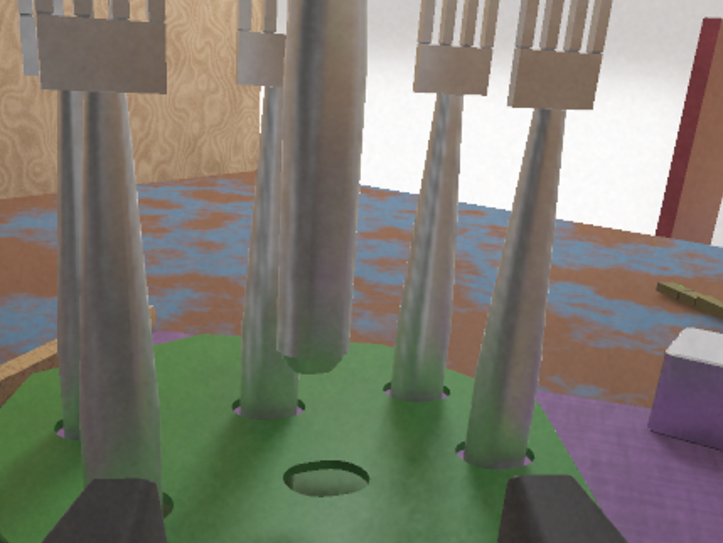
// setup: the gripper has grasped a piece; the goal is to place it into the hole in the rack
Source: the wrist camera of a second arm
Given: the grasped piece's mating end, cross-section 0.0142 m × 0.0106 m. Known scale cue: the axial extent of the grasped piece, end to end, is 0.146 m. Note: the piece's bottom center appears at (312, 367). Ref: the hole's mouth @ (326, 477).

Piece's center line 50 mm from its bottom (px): (324, 91)
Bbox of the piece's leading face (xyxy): [290, 361, 333, 374]
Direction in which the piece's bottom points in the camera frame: [-0.05, 0.92, 0.40]
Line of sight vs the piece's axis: 69°
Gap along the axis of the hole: 24.7 mm
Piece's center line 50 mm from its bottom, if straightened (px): (327, 91)
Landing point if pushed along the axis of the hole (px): (305, 479)

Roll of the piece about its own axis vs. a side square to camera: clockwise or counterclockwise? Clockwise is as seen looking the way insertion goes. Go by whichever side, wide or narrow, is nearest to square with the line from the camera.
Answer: Counterclockwise

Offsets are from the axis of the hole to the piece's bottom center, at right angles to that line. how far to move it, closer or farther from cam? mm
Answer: farther, 1.3 mm

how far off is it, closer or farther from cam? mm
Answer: closer, 1.3 mm

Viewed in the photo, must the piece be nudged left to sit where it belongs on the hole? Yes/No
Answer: No

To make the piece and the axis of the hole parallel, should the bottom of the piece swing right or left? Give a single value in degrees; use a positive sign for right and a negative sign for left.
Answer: -1
